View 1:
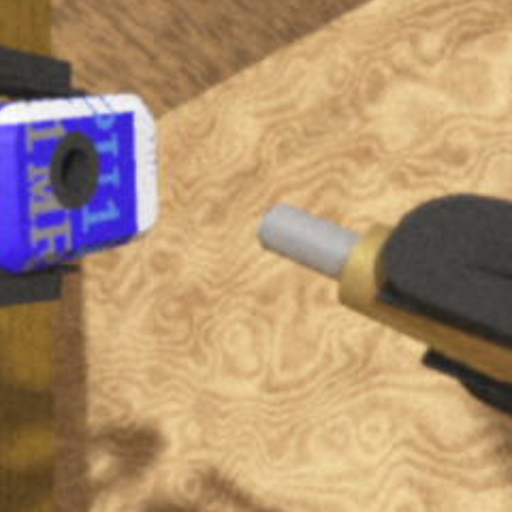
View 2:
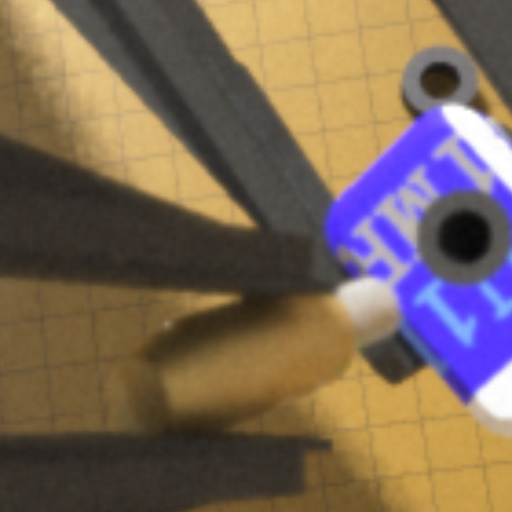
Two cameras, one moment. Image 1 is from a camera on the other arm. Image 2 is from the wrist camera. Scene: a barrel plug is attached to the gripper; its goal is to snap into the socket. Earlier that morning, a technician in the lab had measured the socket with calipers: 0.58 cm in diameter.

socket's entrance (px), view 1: (74, 170)
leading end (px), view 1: (266, 222)
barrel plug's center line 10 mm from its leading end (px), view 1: (353, 260)
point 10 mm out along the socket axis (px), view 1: (141, 173)
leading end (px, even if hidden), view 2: (378, 306)
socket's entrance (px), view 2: (464, 237)
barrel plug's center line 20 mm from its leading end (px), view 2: (243, 358)
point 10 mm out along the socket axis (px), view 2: (435, 233)
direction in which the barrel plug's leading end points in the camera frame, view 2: [0.68, -0.24, 0.69]
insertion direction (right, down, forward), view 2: [0.50, -0.04, 0.87]
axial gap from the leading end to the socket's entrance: 23 mm
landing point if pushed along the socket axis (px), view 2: (452, 306)
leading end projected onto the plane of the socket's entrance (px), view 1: (98, 209)
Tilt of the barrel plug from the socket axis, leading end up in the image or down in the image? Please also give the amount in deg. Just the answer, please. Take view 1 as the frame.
18 degrees up
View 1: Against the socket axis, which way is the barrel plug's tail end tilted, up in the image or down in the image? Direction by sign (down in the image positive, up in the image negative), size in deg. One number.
18
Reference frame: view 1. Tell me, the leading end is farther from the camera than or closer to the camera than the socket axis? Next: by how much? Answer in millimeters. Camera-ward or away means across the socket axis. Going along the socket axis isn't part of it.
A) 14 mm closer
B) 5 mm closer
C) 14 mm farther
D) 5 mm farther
D
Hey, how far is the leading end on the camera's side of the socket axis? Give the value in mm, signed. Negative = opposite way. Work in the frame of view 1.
-5
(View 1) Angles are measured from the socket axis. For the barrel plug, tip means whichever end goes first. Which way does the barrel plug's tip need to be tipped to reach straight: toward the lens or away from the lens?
Away from the lens, by 3°.
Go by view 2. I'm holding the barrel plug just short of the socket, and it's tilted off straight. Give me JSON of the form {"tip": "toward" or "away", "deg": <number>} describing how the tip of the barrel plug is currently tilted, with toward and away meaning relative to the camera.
{"tip": "toward", "deg": 13}
